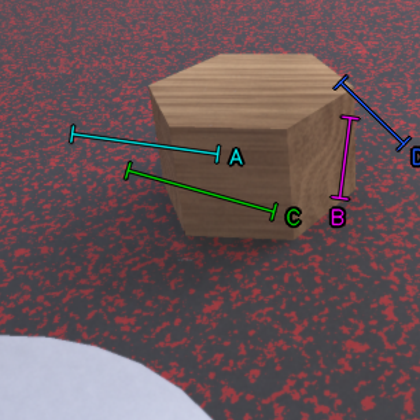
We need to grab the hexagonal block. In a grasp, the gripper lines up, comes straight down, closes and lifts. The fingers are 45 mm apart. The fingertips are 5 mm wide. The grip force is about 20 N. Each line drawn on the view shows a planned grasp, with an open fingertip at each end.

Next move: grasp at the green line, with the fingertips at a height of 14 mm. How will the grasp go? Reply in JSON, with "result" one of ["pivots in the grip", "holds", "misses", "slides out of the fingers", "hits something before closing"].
{"result": "slides out of the fingers"}
